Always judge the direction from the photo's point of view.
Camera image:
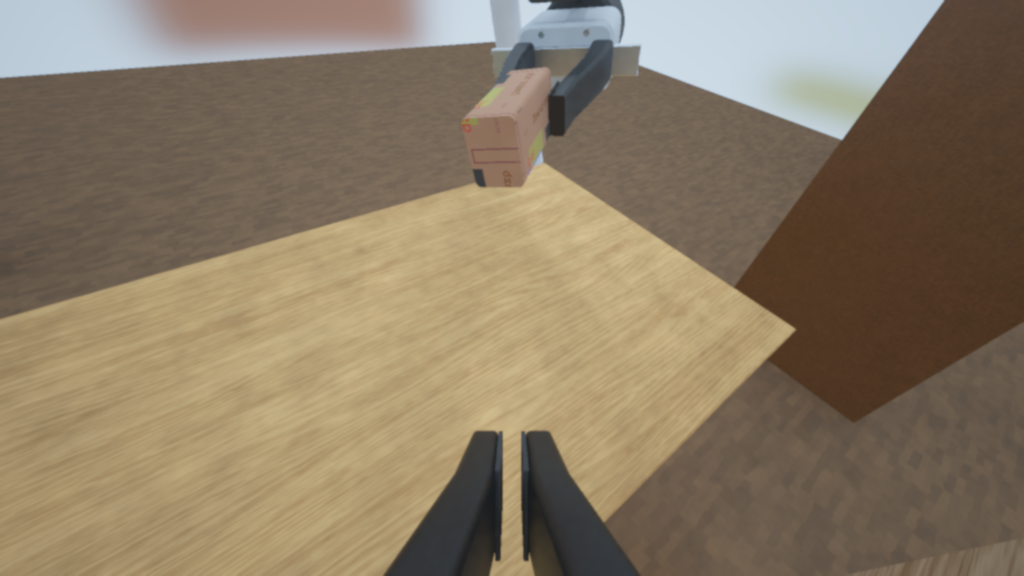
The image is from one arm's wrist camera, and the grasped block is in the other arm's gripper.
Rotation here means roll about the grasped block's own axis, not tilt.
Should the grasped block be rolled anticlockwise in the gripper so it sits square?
no
